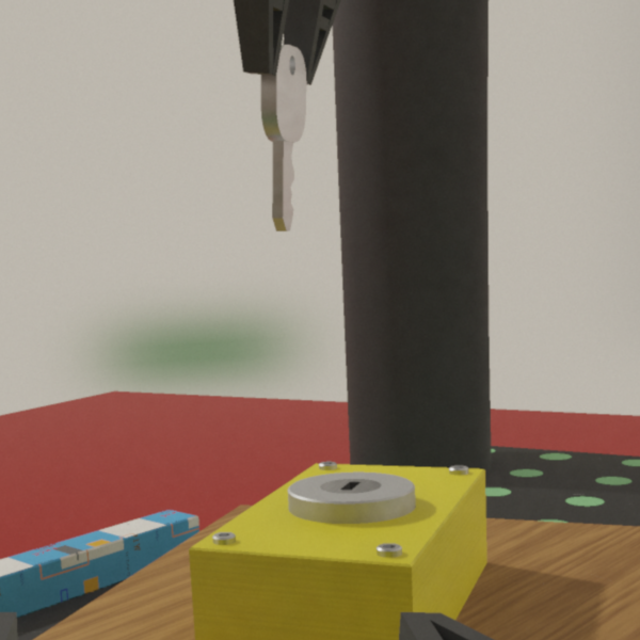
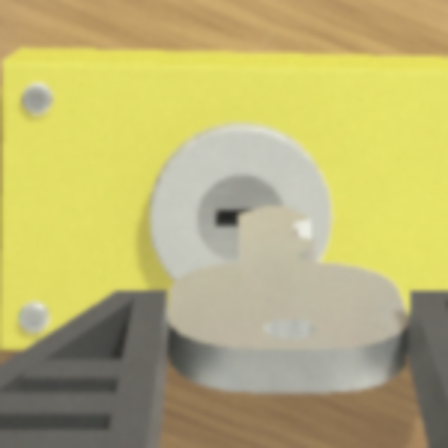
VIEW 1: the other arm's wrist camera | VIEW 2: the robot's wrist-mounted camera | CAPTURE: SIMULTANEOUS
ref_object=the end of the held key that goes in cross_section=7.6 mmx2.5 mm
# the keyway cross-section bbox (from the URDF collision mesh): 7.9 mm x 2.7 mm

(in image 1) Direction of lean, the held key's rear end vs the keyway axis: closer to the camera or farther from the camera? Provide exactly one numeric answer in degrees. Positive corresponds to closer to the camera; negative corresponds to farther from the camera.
4.0
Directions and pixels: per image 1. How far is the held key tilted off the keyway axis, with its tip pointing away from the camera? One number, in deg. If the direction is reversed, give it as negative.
4.0
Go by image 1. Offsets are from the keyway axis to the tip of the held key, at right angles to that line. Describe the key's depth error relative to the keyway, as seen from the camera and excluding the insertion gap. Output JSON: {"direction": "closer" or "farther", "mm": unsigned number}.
{"direction": "farther", "mm": 4.4}
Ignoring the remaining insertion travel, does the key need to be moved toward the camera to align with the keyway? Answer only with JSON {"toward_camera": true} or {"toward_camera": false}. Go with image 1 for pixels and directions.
{"toward_camera": true}
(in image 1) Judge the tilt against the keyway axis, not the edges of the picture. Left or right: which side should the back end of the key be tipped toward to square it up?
Left
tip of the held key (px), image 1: [283, 231]
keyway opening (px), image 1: [350, 486]
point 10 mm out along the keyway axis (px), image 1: [348, 442]
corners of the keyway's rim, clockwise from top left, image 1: [339, 489], [349, 481], [361, 482], [351, 490]
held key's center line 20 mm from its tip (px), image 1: [284, 137]
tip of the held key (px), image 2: [275, 217]
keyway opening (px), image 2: [241, 218]
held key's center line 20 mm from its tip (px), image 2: [282, 283]
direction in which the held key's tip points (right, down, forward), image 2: [-0.03, -0.15, 0.99]
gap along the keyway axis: 57.5 mm
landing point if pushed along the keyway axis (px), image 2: [245, 134]
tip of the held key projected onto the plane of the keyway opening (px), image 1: [296, 483]
